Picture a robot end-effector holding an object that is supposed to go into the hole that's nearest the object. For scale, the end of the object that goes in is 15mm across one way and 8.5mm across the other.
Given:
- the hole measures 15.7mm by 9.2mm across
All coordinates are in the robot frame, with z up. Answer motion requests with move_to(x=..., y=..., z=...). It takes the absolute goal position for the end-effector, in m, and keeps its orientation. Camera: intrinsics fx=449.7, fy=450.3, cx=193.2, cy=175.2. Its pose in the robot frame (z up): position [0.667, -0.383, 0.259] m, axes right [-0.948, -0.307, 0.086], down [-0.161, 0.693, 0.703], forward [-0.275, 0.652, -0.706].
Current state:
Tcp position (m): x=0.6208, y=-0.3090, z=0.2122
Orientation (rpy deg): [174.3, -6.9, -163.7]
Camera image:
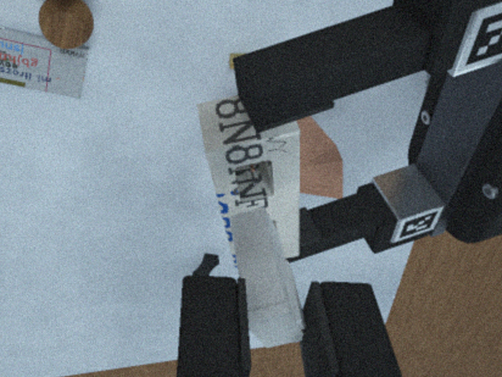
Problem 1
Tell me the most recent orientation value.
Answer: [174.3, -6.9, -163.7]
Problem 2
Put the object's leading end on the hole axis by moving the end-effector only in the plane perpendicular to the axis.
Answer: move_to(x=0.6191, y=-0.3110, z=0.2123)
